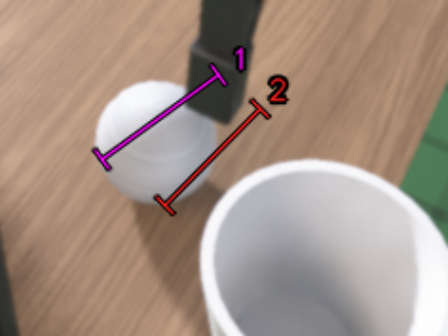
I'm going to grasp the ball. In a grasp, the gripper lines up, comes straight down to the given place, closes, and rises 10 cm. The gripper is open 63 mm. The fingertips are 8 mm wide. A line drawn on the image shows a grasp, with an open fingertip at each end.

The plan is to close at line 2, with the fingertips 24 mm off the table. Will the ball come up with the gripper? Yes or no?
No
